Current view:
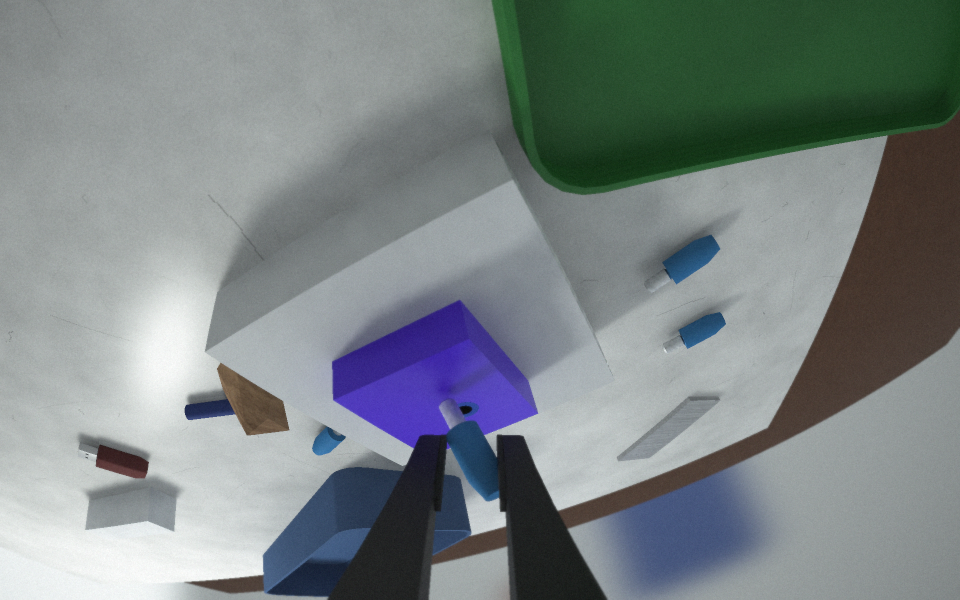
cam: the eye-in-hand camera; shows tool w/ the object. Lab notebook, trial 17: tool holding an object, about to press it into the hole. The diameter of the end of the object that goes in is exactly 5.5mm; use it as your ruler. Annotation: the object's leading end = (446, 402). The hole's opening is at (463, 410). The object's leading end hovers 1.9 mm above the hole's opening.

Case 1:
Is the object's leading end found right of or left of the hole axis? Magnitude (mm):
Left, 5 mm
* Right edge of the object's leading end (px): (451, 399)
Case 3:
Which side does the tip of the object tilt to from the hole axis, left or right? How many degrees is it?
Left, 15 degrees
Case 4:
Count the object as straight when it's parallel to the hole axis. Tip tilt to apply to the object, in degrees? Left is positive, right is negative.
-15°
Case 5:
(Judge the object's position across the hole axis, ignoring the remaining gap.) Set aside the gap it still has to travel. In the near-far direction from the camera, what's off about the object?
It's too near the camera.
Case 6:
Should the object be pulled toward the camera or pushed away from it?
pushed
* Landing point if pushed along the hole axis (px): (445, 397)
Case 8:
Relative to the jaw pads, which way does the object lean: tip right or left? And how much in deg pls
Left, 26 degrees
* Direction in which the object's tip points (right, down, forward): [-0.44, -0.67, 0.60]
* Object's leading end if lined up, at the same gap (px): (464, 415)
